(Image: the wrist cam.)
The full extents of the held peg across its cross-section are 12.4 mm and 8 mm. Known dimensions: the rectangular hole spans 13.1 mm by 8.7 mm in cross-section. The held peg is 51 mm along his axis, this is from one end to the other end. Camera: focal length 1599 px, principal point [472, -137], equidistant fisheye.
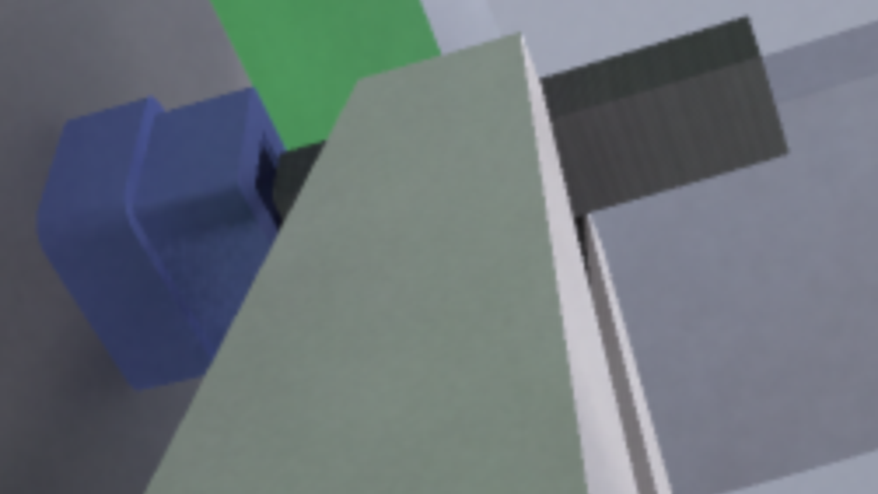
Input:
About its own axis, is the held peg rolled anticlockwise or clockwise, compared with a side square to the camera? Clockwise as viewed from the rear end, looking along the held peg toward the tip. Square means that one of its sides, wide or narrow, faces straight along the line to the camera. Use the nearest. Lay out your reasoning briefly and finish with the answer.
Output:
Across its tip, its midline runs from [275, 174] to [319, 263]
Square to the camera, that would run from [282, 163] to [313, 276]
So it's rolled about 34° anticlockwise
So: anticlockwise
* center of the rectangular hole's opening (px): [285, 207]
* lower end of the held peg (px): [298, 220]
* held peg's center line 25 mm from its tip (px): [523, 157]
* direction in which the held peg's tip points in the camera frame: [-0.95, 0.30, 0.13]
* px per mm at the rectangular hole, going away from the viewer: 2.8
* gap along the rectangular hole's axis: 1.1 mm
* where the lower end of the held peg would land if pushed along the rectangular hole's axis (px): [288, 222]
